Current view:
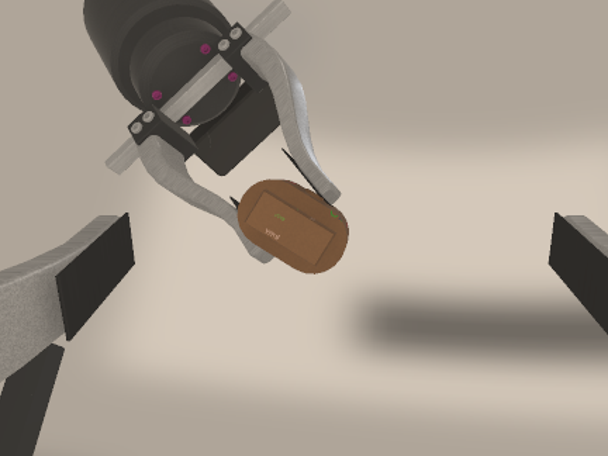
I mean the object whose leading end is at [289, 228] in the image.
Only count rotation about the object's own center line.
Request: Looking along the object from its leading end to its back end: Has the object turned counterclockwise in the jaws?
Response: yes
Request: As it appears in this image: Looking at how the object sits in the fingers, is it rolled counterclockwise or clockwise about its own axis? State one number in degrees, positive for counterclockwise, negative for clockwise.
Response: 16
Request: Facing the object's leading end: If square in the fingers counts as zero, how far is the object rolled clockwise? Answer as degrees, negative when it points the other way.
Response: -16
